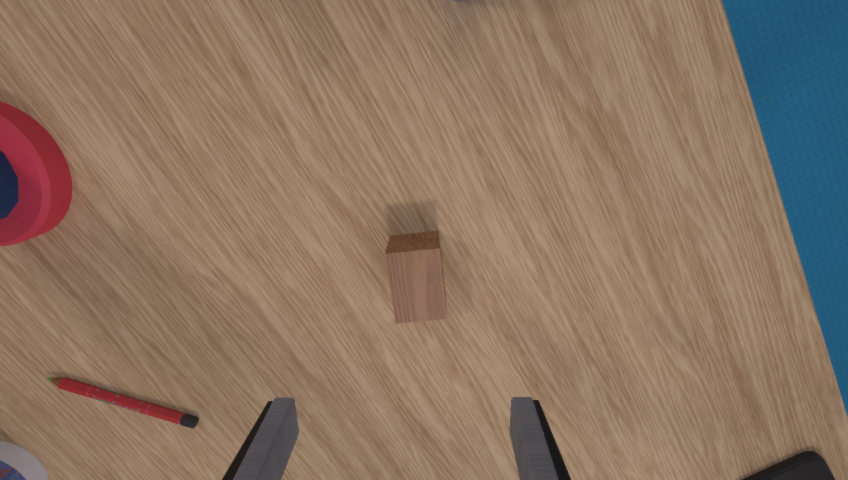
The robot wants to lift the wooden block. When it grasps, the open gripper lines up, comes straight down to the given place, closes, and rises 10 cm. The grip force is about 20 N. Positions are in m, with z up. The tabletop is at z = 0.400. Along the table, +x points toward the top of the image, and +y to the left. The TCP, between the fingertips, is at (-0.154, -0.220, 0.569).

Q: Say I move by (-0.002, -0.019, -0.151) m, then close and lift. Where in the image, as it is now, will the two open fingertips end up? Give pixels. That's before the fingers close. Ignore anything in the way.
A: (397, 250) and (500, 249)

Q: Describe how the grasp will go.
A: A finger hits the wooden block on the way in.

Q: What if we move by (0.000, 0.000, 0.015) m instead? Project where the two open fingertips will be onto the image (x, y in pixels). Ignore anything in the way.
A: (281, 454) and (519, 454)

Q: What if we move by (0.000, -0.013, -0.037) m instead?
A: (360, 347) and (528, 346)

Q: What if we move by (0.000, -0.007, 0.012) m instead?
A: (311, 446) and (544, 446)

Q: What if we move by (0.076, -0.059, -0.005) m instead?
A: (505, 162) and (759, 158)

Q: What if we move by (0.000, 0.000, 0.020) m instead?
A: (275, 468) and (522, 468)

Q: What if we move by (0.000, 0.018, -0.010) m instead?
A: (250, 392) and (447, 391)

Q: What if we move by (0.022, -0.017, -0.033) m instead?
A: (365, 300) and (545, 299)
